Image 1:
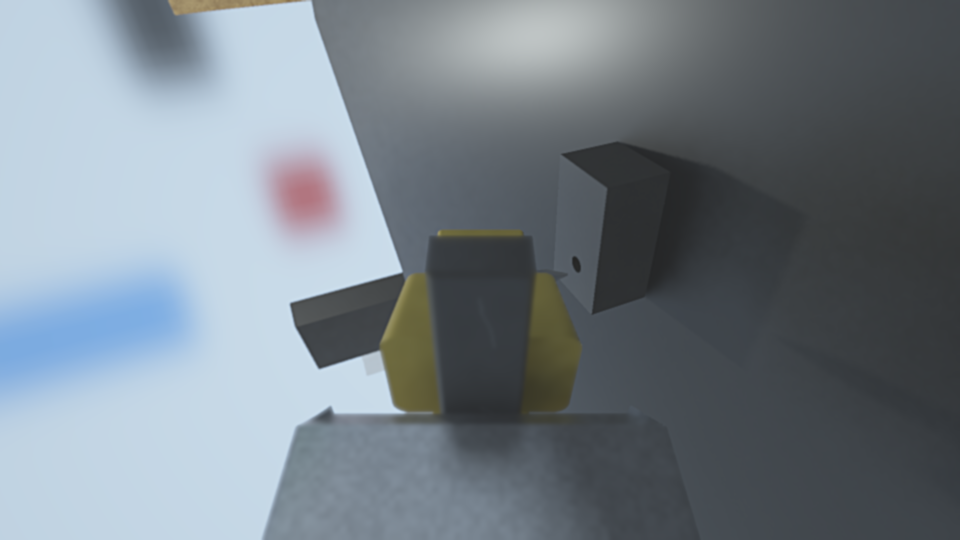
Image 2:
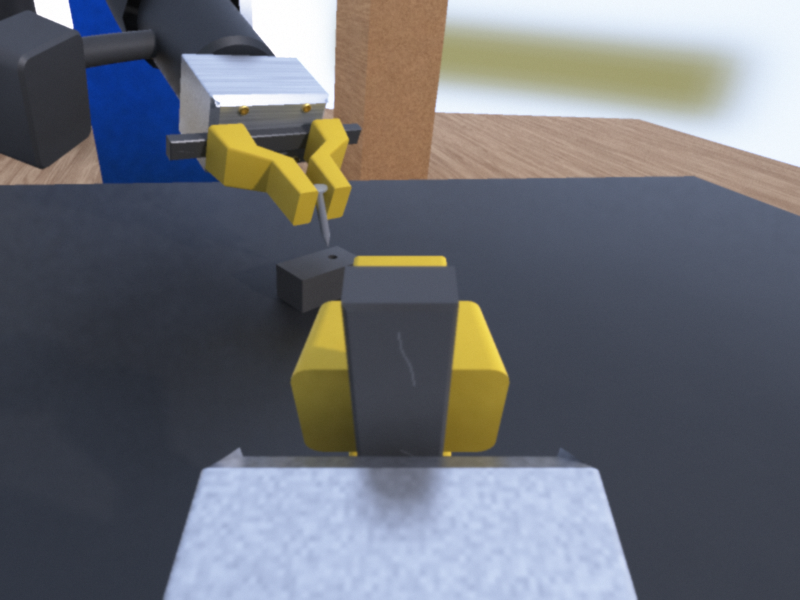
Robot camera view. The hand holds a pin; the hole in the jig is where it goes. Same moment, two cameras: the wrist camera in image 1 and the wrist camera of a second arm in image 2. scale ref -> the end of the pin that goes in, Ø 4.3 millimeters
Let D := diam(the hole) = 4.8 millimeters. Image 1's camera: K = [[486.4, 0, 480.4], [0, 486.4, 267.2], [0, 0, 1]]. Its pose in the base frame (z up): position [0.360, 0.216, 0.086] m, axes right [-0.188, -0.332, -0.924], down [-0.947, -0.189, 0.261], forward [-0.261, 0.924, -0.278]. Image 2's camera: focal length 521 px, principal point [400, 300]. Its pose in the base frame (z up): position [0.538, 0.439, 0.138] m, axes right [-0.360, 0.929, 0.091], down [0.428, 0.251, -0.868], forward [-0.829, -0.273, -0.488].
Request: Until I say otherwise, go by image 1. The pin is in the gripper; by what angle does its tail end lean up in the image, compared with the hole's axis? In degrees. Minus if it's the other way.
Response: +8
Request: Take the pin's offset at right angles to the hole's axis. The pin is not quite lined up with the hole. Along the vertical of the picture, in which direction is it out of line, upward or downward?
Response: Downward
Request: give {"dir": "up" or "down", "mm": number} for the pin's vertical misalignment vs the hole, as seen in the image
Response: {"dir": "down", "mm": 1.9}
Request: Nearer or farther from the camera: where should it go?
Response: farther
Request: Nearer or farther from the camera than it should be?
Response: nearer
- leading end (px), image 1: [567, 274]
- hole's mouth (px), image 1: [576, 264]
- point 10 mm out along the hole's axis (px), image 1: [543, 274]
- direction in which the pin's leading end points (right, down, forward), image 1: [0.90, -0.11, 0.42]
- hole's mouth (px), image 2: [332, 257]
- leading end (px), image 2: [327, 246]
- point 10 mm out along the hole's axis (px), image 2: [333, 238]
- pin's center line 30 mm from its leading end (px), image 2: [317, 191]
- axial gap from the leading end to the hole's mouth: 4.8 mm
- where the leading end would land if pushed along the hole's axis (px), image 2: [327, 254]
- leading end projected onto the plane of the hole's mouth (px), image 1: [583, 269]
